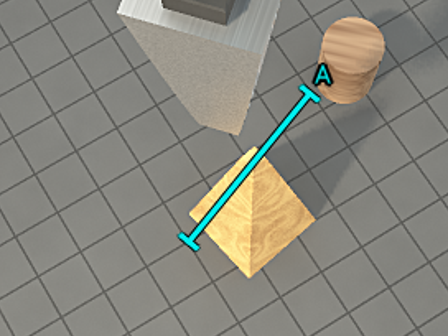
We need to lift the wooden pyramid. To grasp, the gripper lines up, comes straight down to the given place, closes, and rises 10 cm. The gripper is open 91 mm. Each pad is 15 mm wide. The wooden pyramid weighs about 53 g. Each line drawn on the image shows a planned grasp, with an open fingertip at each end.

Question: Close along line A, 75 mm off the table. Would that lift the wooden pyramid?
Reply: Yes.
